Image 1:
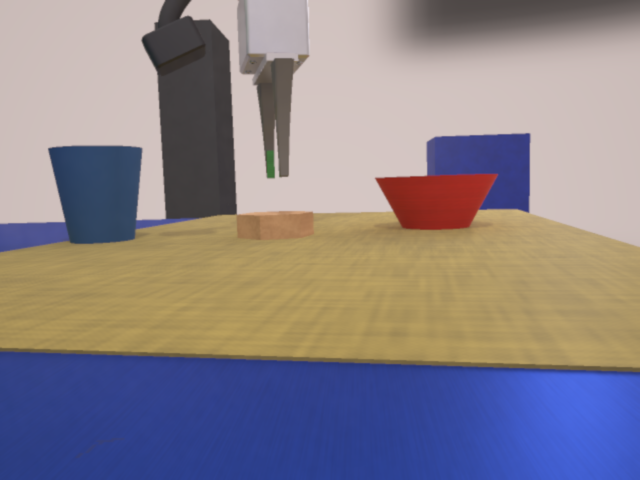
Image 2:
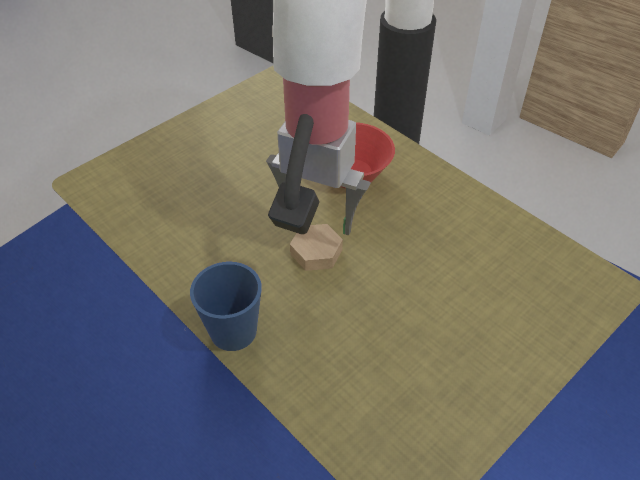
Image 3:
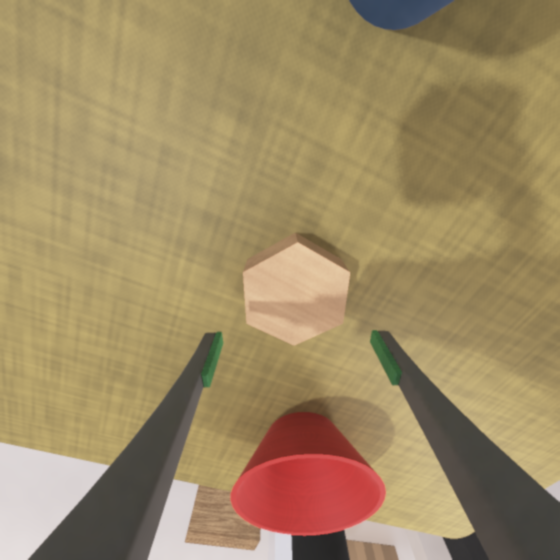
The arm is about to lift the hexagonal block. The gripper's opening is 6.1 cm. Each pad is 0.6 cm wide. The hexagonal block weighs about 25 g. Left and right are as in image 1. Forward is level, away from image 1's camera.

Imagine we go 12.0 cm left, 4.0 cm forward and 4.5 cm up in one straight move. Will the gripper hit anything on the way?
No.
